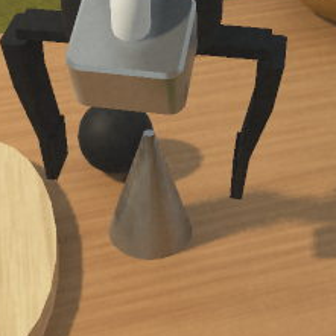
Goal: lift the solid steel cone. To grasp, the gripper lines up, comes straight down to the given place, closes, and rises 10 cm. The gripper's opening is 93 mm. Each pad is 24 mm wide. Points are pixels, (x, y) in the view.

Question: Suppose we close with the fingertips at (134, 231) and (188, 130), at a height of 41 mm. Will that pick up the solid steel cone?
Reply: Yes.
